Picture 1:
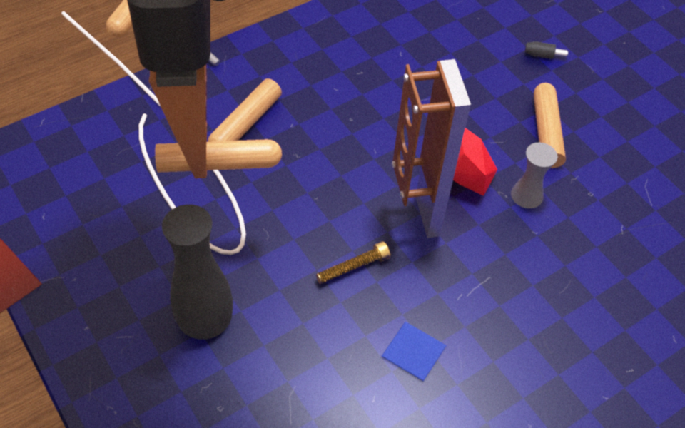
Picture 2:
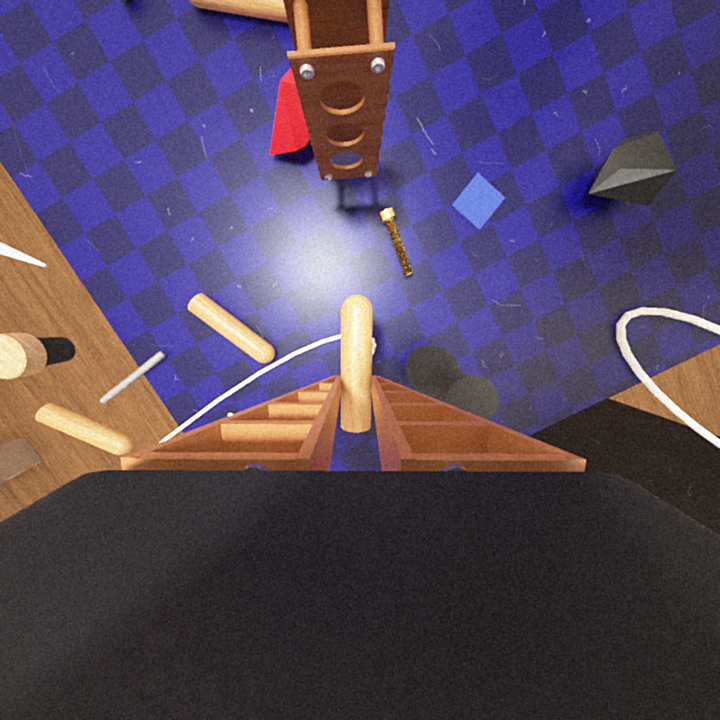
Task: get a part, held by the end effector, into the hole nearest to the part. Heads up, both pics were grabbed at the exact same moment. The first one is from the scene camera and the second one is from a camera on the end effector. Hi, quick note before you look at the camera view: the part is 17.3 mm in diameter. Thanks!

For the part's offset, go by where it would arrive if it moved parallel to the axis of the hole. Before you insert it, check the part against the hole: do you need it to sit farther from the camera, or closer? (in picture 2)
Closer
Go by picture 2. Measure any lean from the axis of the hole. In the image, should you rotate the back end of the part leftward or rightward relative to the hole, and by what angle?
Rightward, 5°
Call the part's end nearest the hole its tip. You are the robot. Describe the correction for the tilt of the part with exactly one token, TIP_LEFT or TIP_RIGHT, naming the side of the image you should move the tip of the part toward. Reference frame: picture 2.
TIP_LEFT
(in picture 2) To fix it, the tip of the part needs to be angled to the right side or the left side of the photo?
It needs to be angled to the left side.
